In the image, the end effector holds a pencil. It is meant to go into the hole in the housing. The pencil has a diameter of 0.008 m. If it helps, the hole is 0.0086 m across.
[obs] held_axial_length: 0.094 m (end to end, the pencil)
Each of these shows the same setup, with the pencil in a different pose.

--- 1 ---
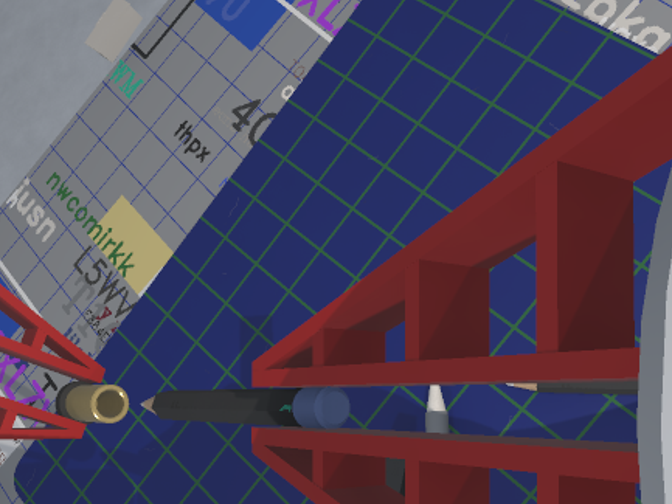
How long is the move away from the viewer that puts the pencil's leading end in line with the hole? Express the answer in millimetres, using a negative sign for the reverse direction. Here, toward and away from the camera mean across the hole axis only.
0.0
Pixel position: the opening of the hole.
x=110, y=403
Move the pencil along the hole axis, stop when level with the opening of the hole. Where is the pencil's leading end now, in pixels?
x=110, y=403
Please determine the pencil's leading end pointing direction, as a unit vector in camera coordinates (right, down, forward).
[-0.58, 0.02, 0.81]
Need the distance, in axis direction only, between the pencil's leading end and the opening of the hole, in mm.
25.7 mm

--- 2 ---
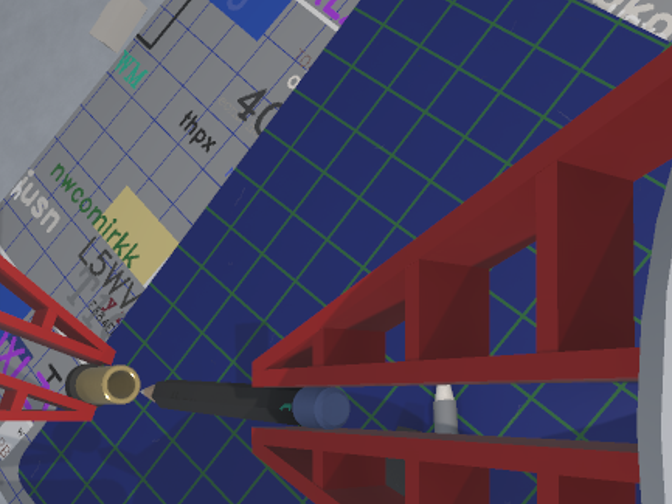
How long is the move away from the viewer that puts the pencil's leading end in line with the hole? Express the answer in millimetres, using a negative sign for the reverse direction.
2.0
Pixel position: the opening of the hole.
x=121, y=384
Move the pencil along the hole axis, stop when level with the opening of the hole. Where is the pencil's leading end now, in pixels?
x=115, y=392
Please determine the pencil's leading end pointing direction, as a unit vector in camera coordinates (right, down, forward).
[-0.58, -0.02, 0.81]
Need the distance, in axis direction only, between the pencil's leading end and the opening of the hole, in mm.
21.3 mm

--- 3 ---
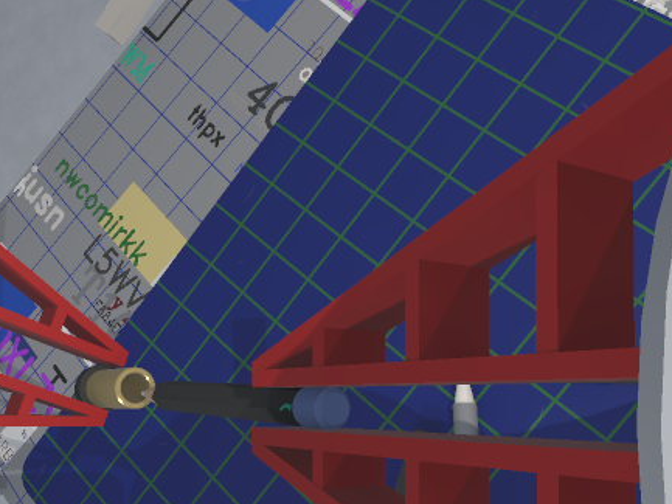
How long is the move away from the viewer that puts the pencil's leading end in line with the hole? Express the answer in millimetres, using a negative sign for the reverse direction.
0.0
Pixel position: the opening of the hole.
x=136, y=387
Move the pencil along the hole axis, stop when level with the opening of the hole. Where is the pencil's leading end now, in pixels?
x=136, y=393
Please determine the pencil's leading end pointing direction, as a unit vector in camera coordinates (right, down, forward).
[-0.58, -0.01, 0.81]
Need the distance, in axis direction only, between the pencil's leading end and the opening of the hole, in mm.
4.8 mm

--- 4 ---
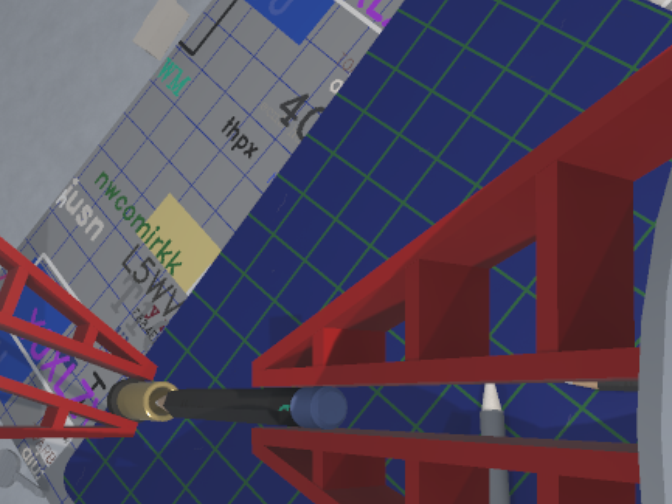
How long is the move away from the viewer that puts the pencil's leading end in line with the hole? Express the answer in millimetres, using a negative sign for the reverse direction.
5.8
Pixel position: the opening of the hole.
x=163, y=401
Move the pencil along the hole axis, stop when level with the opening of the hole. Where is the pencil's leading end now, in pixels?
x=144, y=402
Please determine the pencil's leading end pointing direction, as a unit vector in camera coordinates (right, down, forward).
[-0.54, 0.02, 0.84]
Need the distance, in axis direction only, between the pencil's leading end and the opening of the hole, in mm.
10.6 mm

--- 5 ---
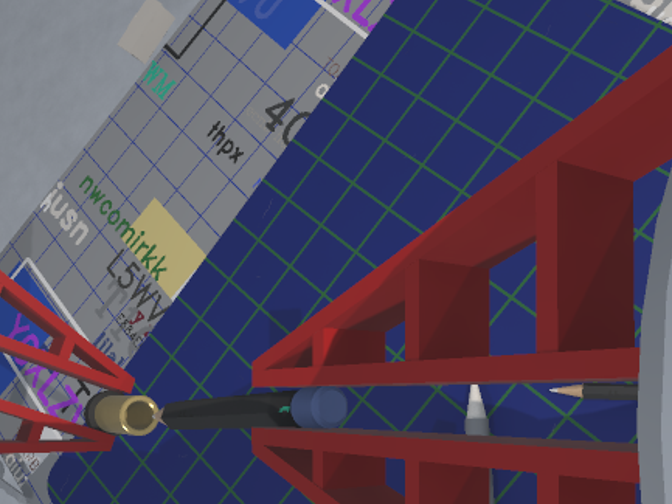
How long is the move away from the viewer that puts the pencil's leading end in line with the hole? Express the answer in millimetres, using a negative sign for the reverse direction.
0.1
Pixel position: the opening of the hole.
x=140, y=415
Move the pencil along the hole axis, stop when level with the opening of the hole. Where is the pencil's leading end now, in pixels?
x=139, y=415
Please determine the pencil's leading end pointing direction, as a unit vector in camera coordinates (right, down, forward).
[-0.55, 0.06, 0.84]
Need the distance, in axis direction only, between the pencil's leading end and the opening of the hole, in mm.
11.5 mm

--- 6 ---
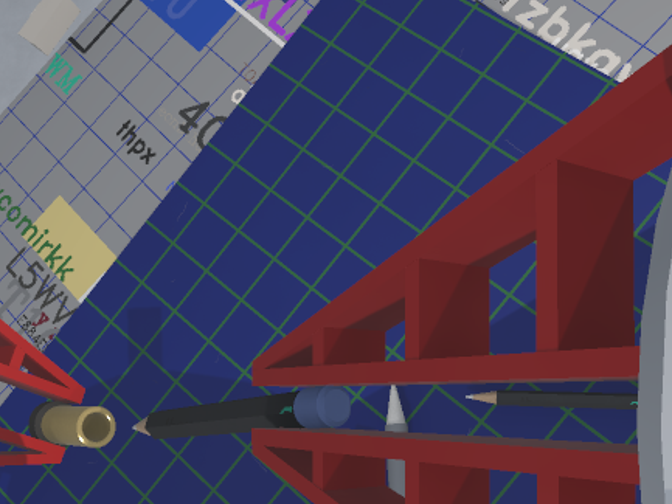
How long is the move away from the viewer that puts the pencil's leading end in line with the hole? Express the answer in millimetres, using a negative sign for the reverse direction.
-3.5
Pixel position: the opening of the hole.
x=97, y=427
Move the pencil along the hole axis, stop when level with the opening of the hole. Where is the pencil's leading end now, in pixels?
x=108, y=425
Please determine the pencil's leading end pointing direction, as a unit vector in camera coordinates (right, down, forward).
[-0.60, 0.09, 0.79]
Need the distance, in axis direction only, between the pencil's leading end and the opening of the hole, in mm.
15.7 mm
